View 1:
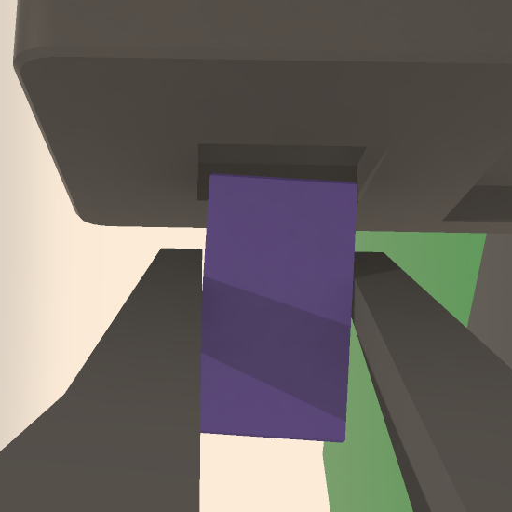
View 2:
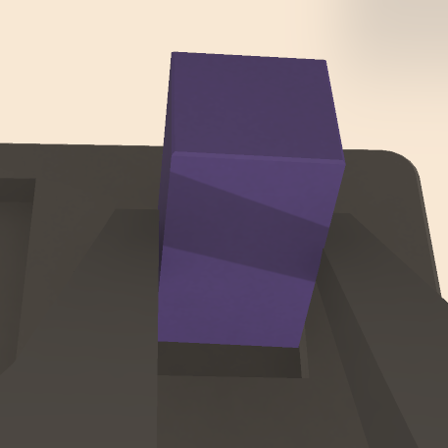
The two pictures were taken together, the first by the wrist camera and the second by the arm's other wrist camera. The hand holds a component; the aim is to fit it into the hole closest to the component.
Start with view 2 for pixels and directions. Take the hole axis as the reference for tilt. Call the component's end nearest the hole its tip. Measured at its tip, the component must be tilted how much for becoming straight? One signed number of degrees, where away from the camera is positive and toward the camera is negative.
+8.8°
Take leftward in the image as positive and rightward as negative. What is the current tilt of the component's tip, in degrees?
1.7°
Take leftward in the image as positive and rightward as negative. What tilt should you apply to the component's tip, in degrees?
-1.7°
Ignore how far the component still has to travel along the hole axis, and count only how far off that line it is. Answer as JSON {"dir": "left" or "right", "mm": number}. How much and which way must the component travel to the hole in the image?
{"dir": "left", "mm": 1.0}
